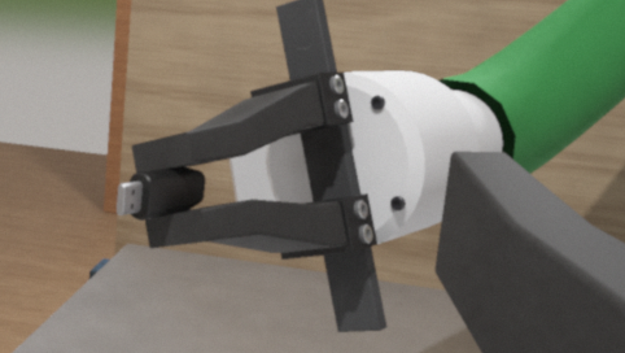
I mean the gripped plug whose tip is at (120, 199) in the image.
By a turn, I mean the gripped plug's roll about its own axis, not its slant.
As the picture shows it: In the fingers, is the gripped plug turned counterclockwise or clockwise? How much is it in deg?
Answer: Clockwise, 20°
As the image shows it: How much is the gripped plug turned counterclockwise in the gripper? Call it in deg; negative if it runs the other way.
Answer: -20
